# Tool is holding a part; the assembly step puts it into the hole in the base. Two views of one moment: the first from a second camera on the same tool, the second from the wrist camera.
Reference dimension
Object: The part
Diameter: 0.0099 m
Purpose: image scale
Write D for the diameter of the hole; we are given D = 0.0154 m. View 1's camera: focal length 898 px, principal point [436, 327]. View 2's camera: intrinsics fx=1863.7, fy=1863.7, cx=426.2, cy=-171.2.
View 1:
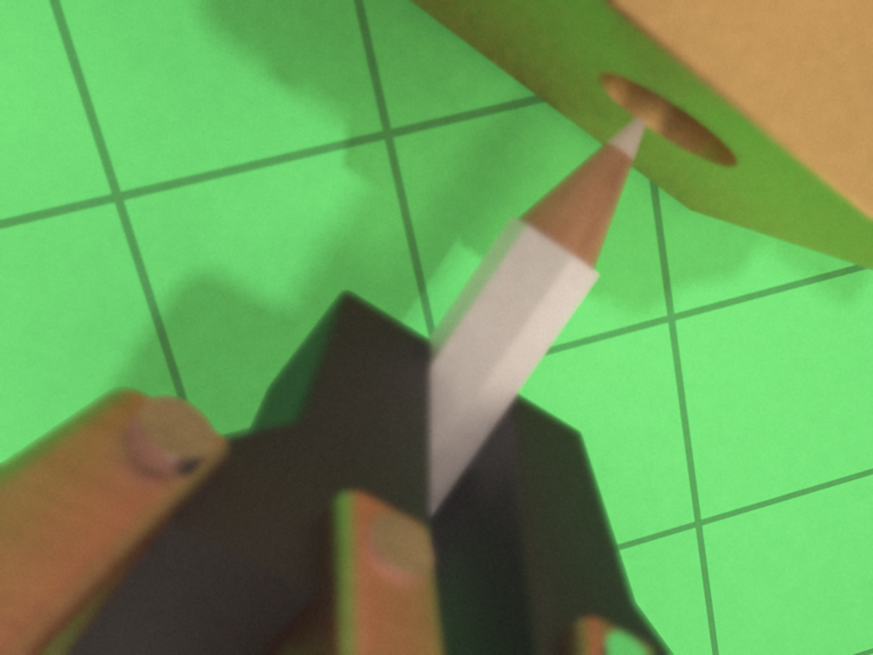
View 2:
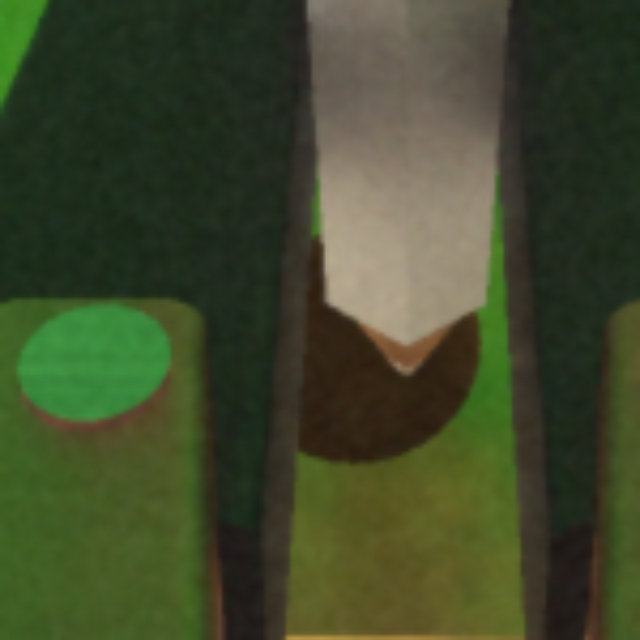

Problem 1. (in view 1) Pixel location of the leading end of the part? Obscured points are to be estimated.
[641, 119]

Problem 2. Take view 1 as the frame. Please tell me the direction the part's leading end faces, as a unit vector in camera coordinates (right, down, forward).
[0.56, -0.82, -0.13]

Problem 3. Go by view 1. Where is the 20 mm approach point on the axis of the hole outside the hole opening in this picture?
[544, 296]

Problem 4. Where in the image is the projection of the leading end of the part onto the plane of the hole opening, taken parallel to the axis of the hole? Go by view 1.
[653, 102]

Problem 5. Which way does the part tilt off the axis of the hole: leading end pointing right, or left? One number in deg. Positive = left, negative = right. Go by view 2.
0

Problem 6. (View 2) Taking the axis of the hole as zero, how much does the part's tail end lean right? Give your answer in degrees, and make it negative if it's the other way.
0

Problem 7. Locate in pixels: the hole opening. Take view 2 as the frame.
[356, 341]

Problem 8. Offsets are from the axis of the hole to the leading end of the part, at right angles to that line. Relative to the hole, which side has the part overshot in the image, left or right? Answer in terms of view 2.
Right

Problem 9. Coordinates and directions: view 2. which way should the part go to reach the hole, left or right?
left

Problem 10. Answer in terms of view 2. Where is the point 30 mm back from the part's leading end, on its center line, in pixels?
[407, 100]

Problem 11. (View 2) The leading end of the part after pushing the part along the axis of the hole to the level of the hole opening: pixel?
[406, 379]

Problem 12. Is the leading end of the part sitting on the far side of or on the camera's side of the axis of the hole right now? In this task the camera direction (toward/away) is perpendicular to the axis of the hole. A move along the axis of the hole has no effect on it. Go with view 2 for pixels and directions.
Camera's side

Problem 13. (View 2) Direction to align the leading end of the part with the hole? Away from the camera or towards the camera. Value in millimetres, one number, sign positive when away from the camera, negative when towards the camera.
2.6

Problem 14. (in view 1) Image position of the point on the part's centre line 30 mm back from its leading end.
[455, 389]

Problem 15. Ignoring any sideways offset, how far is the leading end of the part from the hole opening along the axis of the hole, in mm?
1.8 mm

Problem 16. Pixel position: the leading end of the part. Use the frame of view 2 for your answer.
[406, 366]

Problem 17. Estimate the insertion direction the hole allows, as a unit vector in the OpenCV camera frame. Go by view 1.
[0.56, -0.82, -0.13]

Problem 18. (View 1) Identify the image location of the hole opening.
[666, 120]

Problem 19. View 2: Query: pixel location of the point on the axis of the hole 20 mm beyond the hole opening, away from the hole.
[349, 179]

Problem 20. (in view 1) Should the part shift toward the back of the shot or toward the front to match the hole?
Toward the back

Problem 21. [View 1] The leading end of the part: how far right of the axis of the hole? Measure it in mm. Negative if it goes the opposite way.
-1.9

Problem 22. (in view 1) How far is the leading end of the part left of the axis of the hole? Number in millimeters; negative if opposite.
1.9
